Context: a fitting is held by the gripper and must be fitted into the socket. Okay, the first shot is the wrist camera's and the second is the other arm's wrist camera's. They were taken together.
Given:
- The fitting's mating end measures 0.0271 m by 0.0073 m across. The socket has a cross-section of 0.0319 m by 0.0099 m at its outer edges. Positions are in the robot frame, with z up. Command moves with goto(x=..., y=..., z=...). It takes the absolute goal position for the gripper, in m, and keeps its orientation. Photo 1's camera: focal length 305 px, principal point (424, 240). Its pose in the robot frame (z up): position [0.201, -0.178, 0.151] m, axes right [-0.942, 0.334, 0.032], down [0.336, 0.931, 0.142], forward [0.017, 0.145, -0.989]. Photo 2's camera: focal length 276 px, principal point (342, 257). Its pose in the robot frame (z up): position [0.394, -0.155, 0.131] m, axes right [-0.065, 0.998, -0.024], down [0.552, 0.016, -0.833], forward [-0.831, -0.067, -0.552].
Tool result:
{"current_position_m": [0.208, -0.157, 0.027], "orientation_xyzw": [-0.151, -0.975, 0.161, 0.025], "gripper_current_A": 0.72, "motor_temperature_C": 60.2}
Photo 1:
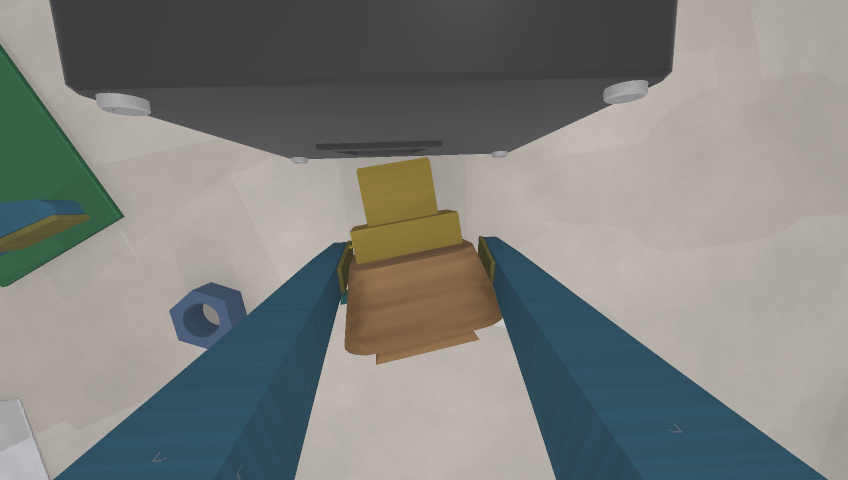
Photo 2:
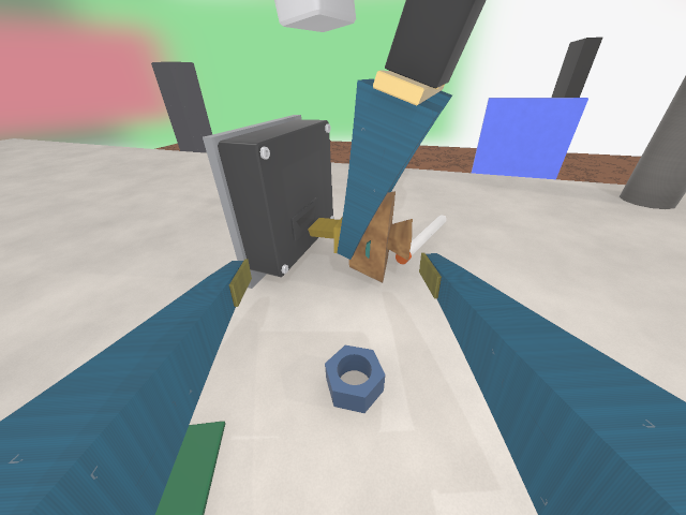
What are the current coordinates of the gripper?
[0.208, -0.157, 0.027]
